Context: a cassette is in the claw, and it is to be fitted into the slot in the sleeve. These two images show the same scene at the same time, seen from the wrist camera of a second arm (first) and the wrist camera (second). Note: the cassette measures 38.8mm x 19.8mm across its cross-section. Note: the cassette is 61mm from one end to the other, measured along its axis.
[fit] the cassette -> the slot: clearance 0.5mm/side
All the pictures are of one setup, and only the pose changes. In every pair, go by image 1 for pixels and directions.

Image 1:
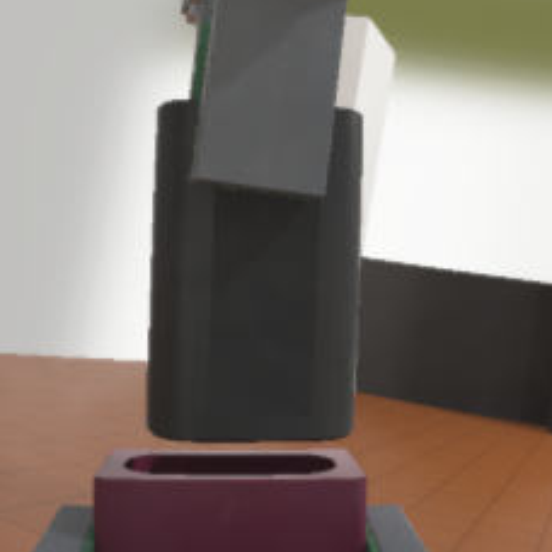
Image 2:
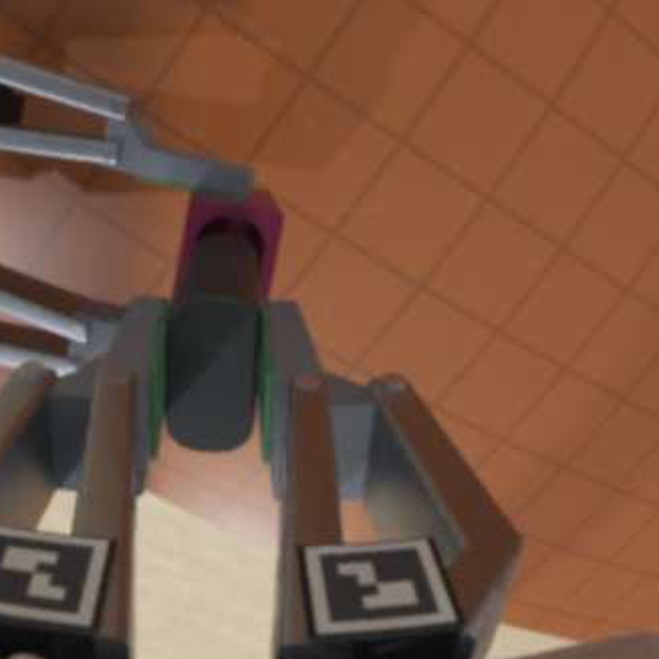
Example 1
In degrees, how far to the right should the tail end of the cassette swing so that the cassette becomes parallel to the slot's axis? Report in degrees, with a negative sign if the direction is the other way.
-2
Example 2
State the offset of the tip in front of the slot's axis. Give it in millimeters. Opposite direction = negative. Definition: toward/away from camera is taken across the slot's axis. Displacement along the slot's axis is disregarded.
-0.3
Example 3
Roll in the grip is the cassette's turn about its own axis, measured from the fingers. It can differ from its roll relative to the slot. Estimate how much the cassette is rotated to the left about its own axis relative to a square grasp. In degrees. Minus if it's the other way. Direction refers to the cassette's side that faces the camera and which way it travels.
0
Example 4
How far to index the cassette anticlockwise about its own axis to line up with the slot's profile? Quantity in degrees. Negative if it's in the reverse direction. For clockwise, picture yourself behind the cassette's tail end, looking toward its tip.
-9
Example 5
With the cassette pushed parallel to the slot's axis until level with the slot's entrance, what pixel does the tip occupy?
[249, 463]
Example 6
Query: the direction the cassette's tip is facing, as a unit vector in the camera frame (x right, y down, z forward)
[-0.03, 0.99, -0.10]

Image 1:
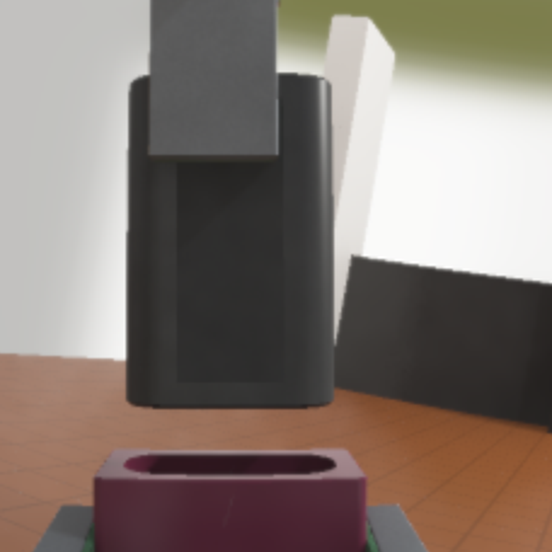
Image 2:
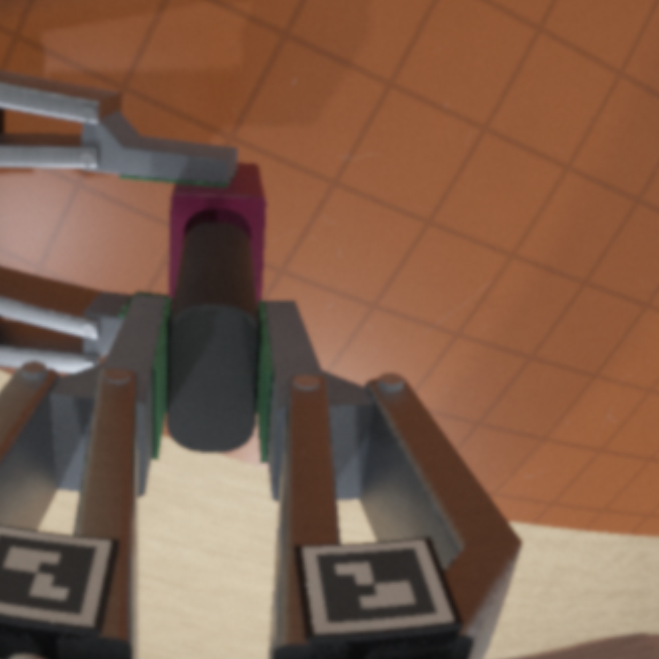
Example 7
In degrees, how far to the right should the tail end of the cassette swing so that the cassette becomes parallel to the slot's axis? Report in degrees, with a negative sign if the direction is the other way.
0
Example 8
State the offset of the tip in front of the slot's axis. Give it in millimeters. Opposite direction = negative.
0.0
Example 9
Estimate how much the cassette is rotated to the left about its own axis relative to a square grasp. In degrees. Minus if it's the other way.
0
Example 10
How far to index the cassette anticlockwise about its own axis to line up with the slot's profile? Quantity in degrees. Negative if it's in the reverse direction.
0
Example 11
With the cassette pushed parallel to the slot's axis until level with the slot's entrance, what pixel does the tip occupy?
[230, 464]
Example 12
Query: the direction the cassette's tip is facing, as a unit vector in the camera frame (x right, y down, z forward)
[0.00, 0.99, -0.16]

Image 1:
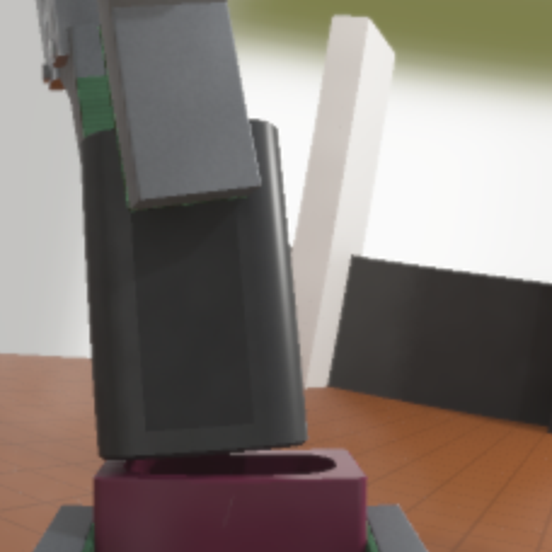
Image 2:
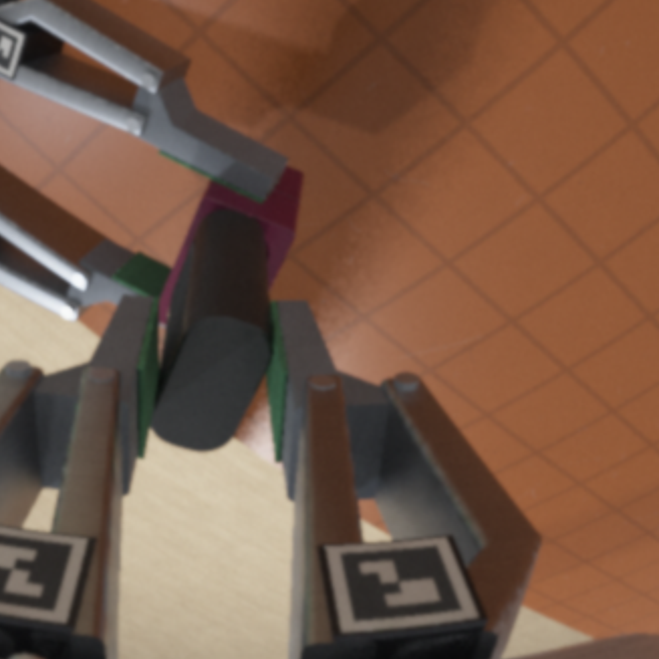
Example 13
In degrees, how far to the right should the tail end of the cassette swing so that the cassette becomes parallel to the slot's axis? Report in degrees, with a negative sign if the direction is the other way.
+5
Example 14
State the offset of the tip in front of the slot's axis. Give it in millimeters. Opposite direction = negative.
+2.4
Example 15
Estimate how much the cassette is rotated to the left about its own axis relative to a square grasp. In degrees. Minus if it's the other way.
+18
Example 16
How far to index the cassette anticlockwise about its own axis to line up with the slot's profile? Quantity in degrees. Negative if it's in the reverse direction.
-1
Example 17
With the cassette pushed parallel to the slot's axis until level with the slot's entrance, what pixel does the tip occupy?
[203, 466]
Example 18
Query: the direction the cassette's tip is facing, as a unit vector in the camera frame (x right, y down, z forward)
[0.08, 0.96, -0.27]
